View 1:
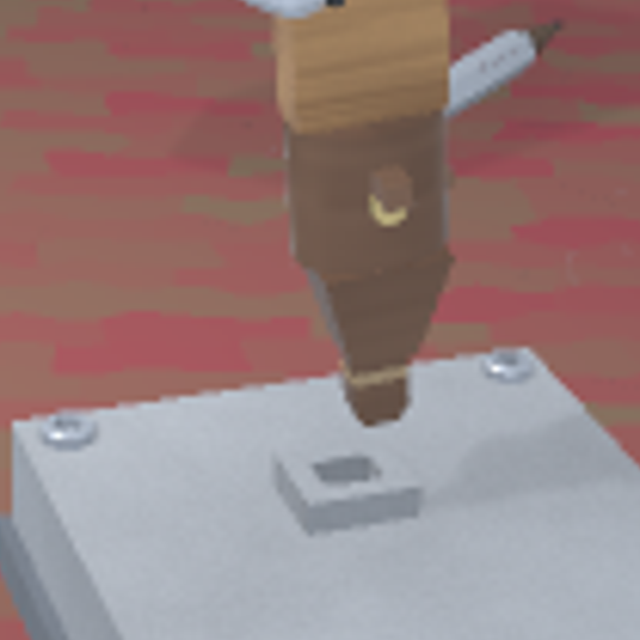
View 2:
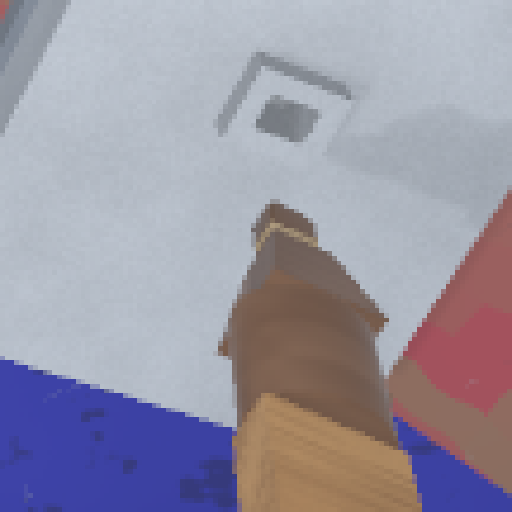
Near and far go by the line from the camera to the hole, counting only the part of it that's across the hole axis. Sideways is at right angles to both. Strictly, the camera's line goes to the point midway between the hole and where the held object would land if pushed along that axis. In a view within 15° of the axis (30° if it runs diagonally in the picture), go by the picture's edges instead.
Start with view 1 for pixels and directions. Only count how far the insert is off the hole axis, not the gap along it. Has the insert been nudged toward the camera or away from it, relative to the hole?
Toward it

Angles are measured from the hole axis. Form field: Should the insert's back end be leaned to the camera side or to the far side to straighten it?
The back end should be leaned 4° to the far side.

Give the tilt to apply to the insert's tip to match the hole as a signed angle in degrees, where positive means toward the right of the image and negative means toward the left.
-5°

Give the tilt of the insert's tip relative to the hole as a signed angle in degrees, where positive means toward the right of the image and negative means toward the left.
+5°

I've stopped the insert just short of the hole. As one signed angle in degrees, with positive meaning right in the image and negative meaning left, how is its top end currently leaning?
-5°

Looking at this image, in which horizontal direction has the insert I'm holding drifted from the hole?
To the right.

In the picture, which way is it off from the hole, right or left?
right

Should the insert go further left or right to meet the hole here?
left
